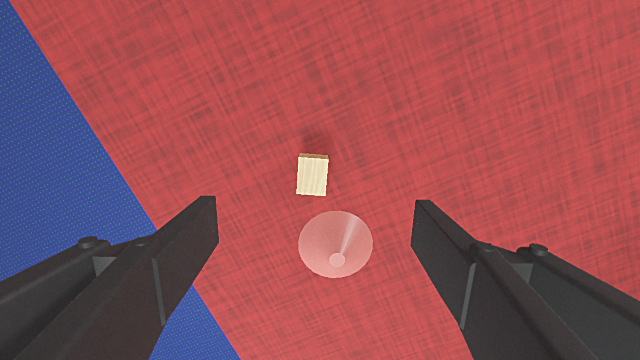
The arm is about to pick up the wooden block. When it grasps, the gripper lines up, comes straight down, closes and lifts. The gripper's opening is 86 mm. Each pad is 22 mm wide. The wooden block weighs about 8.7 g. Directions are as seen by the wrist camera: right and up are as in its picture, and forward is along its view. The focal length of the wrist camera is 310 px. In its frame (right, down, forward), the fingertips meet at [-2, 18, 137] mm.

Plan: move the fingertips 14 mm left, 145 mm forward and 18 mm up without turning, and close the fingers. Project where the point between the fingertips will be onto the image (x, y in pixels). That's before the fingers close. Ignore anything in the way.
[302, 180]

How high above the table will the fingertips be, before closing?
6 mm

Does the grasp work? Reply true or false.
true

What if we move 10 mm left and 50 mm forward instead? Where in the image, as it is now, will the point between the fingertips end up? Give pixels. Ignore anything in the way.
[300, 210]

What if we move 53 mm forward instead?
[316, 209]

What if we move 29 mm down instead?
[315, 287]

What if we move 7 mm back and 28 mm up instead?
[315, 156]
